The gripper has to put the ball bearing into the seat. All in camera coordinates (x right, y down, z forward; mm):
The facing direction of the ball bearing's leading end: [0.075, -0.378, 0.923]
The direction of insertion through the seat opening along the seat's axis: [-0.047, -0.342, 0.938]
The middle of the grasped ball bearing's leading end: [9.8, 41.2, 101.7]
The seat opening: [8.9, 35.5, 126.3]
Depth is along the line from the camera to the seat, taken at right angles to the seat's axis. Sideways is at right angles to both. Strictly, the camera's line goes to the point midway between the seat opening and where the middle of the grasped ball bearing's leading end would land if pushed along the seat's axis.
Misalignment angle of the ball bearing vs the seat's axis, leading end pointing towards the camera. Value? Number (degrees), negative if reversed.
1

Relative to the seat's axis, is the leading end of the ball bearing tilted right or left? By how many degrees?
right, 7°

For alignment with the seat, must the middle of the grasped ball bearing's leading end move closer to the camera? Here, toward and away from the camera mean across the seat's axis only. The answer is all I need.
no
